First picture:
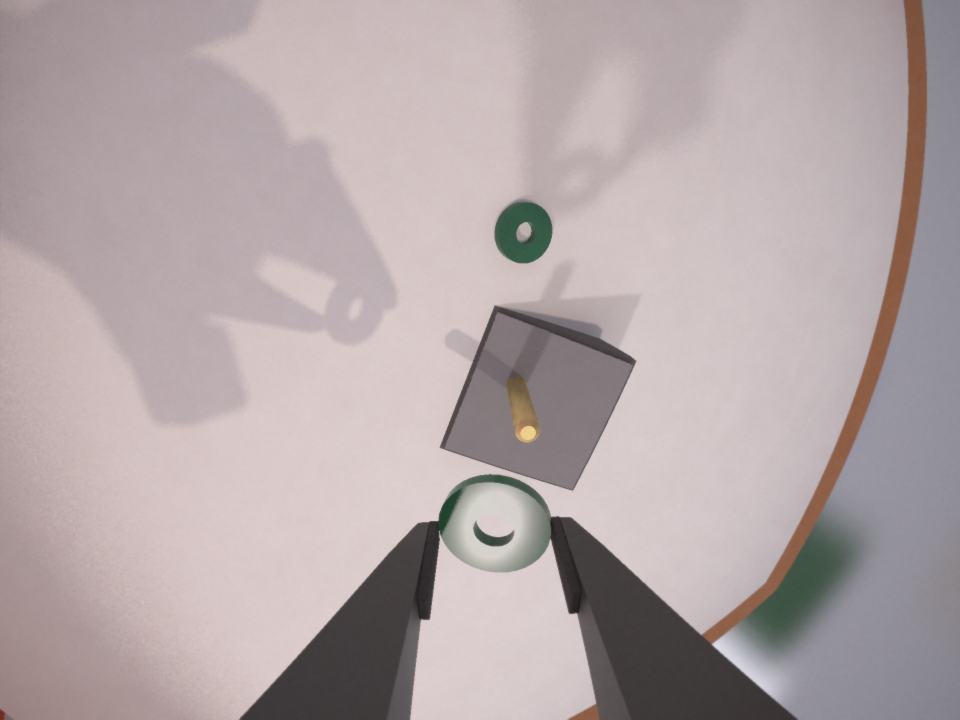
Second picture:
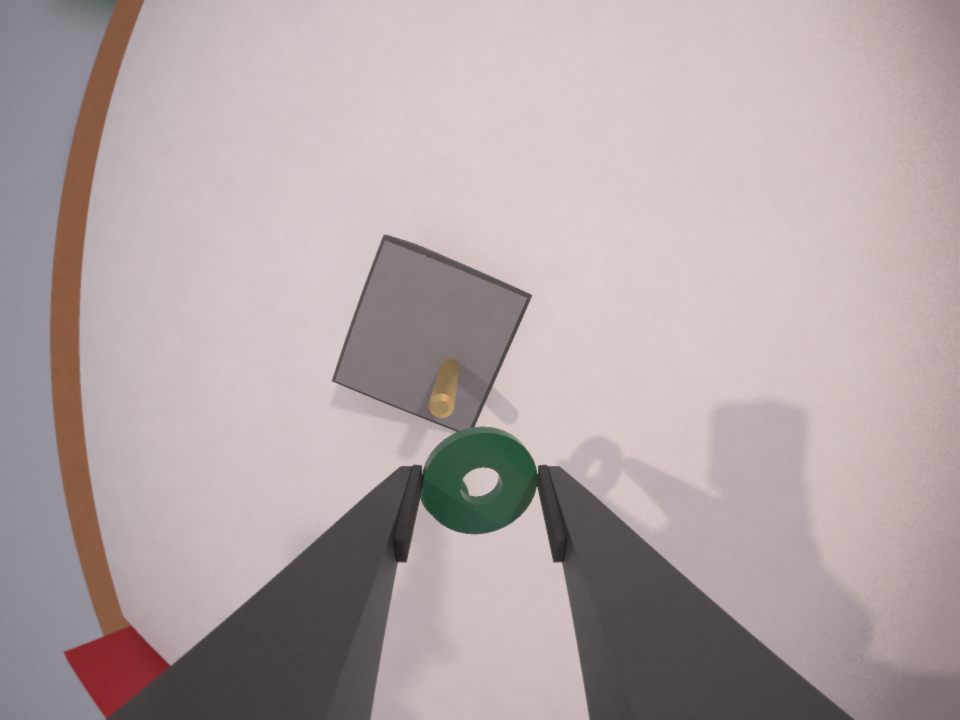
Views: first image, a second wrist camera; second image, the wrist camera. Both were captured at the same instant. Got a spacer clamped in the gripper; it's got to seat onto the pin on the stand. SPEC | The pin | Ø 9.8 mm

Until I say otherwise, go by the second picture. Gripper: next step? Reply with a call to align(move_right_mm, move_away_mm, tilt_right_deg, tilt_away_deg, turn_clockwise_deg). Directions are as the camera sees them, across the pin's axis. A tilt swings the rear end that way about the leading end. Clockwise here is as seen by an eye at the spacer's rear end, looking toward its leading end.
align(-13.9, 2.1, -10, 2, 0)

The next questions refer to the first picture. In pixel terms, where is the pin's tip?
(528, 433)

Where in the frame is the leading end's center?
(496, 521)

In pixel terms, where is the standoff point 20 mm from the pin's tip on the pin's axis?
(534, 457)

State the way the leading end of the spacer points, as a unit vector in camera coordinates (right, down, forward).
[0.18, -0.27, 0.95]

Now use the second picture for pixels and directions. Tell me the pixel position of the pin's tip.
(440, 407)

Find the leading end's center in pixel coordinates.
(478, 478)

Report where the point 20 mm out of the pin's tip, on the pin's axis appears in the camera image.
(436, 427)

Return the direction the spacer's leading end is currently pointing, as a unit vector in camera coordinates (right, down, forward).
[-0.18, -0.23, 0.96]

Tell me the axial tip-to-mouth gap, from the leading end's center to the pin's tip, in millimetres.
56.0

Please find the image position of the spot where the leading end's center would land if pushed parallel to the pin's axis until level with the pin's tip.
(478, 406)

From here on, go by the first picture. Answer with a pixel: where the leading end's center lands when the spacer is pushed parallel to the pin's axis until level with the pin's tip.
(491, 435)
